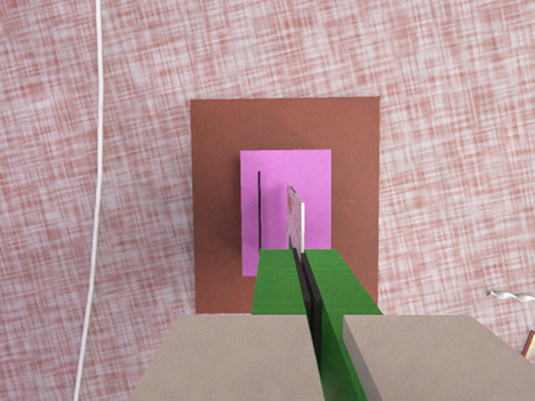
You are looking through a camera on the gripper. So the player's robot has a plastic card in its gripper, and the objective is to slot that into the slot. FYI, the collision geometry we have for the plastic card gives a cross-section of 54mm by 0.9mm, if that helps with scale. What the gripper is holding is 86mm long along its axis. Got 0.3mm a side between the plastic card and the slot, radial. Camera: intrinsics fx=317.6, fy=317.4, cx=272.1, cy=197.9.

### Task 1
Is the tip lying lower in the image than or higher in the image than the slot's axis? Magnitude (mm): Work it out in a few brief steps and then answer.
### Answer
Tip at [287, 231], slot at [259, 217]
Gap along the axis ≈ 11.8 mm
Pushed straight in, it lands at [287, 227]
Its miss has a component of 10.2 px down in the image
Scale that way ≈ 1.67 px/mm
Offset = 10.2 / 1.67 = 6.1 mm
Answer: Lower, 6.1 mm
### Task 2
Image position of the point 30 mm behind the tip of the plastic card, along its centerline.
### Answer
[290, 245]
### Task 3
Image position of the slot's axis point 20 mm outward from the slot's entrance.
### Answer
[257, 222]
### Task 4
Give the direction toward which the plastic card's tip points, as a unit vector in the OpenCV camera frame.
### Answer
[0.00, -0.12, 0.99]
